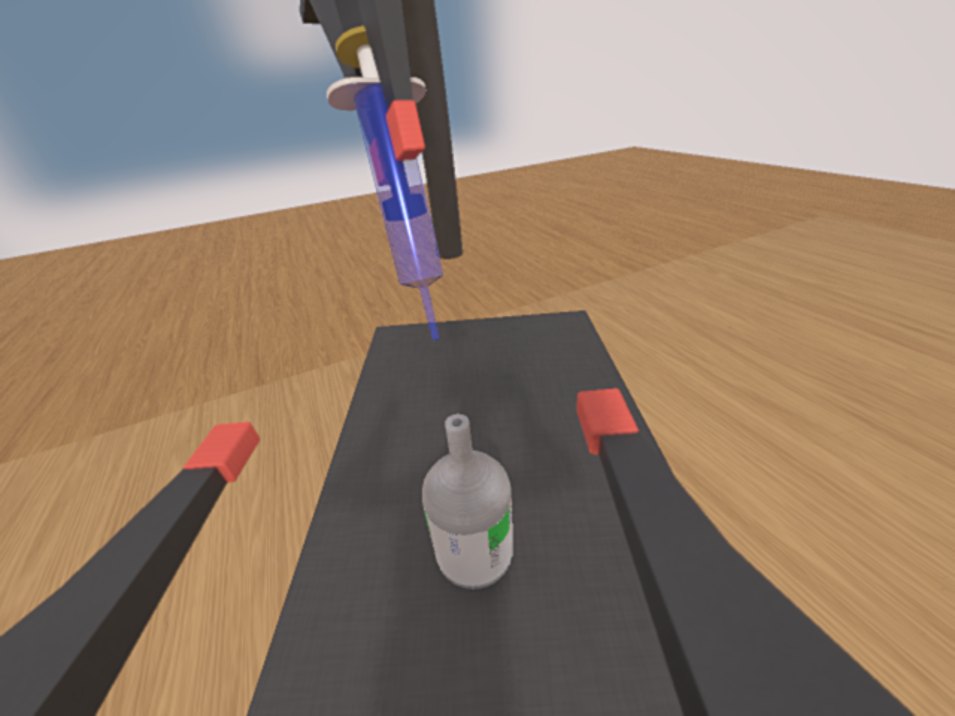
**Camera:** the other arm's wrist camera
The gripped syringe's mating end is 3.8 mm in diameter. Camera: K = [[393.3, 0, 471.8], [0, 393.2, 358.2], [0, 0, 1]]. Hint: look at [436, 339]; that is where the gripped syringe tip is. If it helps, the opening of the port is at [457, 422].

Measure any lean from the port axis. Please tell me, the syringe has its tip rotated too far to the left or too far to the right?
Too far to the right.
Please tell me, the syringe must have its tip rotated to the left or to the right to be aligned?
To the left.
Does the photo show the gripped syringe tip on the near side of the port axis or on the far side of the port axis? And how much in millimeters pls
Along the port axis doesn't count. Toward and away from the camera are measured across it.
0.5 mm to the near side
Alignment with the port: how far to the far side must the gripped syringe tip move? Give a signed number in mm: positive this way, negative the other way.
+0.5
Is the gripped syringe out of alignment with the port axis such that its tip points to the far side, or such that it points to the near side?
Near side
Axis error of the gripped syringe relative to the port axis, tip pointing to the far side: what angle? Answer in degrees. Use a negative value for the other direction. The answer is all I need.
-25
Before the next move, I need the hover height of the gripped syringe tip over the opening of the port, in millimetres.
48.6
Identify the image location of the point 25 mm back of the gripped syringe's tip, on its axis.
[421, 277]
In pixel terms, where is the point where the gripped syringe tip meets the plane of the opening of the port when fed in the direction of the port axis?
[449, 424]
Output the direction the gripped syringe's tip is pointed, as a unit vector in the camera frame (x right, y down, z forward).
[0.21, 0.96, 0.19]
